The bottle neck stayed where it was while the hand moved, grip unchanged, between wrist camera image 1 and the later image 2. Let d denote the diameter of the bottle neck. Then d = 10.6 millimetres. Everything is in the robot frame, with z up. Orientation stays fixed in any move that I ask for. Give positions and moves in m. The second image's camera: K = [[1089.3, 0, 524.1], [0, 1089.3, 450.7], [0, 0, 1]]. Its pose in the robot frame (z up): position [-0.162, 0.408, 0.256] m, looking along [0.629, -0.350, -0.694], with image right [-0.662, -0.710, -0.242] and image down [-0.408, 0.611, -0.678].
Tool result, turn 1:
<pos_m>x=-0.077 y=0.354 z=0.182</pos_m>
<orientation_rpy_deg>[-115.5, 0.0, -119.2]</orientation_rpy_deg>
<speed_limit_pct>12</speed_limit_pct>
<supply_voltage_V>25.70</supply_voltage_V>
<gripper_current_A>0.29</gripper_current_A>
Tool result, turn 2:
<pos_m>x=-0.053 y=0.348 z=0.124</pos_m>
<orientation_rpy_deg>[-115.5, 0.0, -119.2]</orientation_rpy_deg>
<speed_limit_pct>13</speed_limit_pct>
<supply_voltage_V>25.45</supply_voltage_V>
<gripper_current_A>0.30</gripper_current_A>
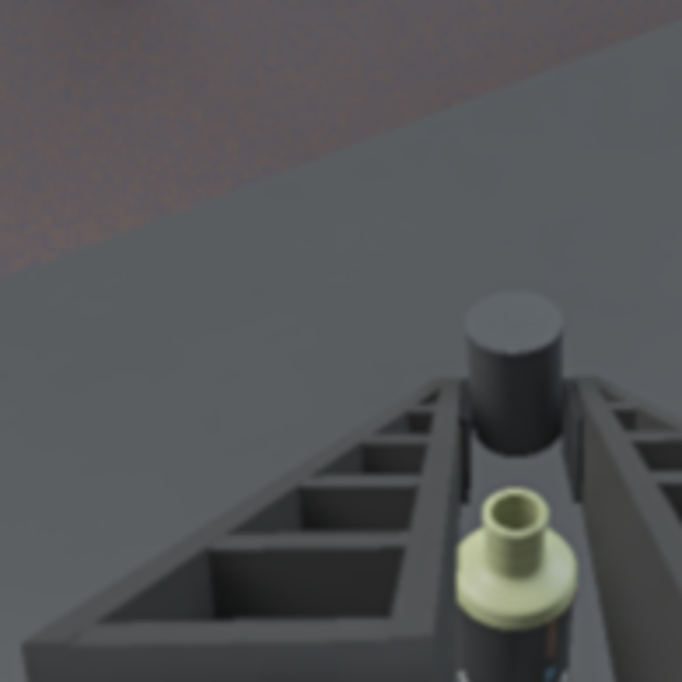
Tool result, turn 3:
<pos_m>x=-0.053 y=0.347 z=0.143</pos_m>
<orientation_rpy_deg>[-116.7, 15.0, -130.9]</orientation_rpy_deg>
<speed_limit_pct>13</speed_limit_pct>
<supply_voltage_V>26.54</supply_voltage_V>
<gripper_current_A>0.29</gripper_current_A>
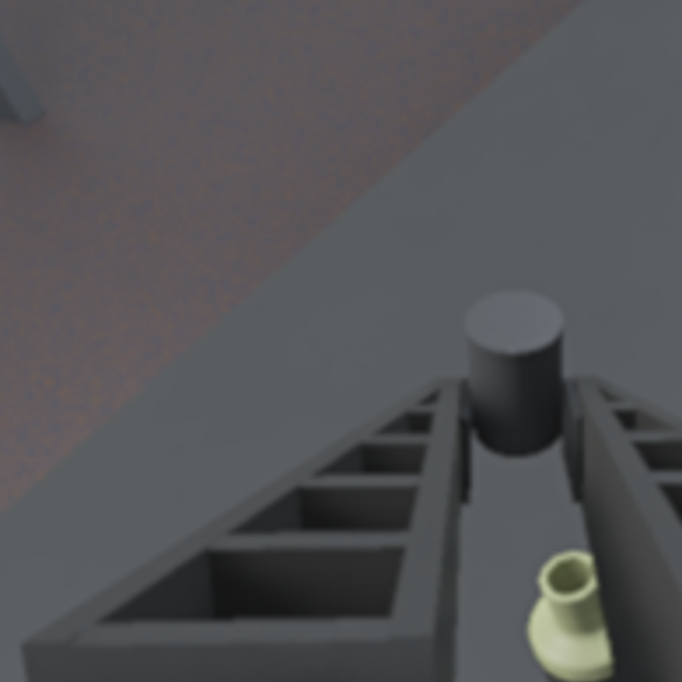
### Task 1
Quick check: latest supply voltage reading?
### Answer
26.54 V
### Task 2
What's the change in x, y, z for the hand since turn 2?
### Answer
x=0.000 y=-0.001 z=0.019
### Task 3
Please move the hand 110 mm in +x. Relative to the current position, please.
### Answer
x=0.110 y=0.000 z=0.000
